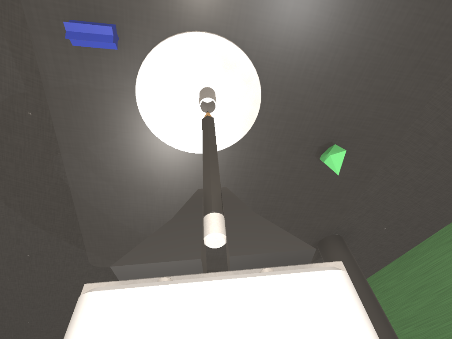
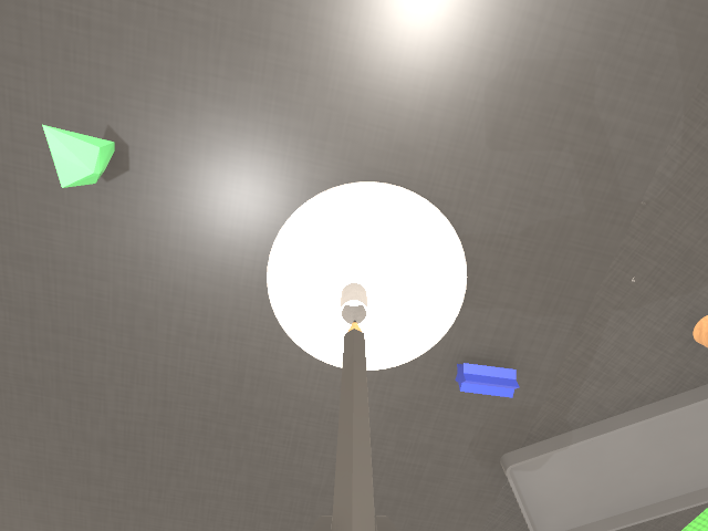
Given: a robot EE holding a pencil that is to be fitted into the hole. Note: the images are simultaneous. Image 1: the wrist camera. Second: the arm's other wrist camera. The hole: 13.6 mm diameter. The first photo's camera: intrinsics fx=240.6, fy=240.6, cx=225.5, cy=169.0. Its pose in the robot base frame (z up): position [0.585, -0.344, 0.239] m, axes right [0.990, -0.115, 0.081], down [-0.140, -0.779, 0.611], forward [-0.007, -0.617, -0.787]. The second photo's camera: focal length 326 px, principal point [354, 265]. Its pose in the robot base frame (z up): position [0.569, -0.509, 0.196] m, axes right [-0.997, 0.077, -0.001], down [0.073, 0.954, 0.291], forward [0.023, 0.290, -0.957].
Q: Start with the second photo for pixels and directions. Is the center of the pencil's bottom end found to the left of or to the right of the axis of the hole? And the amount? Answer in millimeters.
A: 0 mm

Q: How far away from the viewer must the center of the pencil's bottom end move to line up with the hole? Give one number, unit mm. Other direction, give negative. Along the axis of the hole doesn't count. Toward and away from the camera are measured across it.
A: +1

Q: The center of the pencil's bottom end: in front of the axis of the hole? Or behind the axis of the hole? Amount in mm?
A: in front, 1 mm
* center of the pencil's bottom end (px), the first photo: [207, 111]
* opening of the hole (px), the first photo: [207, 106]
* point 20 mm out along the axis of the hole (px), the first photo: [208, 115]
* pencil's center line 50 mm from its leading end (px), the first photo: [209, 141]
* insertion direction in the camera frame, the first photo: [-0.08, -0.61, 0.79]
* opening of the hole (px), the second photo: [354, 313]
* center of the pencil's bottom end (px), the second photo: [354, 321]
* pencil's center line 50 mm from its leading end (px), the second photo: [354, 381]
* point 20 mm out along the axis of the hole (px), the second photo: [353, 331]
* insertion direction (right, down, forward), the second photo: [0.00, -0.29, 0.96]
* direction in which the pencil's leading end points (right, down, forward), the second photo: [0.00, -0.29, 0.96]
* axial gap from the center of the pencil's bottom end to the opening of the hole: 10 mm
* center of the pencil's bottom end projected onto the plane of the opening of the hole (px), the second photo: [354, 312]
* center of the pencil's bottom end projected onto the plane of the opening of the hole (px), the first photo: [207, 106]
